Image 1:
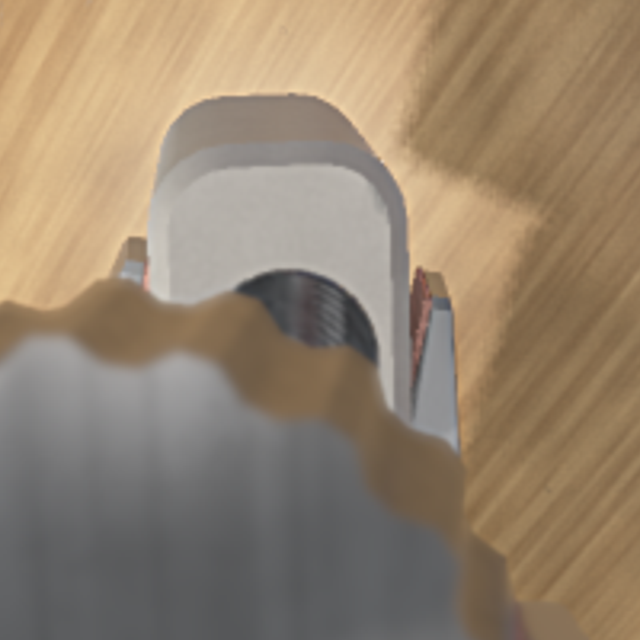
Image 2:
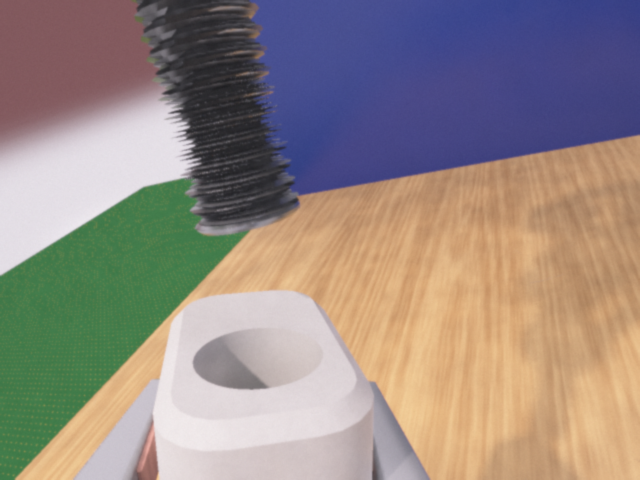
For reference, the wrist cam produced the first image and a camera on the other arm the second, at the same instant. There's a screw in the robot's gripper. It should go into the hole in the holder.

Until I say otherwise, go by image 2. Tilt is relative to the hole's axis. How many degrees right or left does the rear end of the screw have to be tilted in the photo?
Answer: 11° right.

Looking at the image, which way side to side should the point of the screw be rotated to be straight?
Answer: Left

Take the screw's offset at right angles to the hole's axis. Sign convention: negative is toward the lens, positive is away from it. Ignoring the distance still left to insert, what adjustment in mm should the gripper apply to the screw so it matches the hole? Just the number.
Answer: -10.6

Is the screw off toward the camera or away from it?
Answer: away
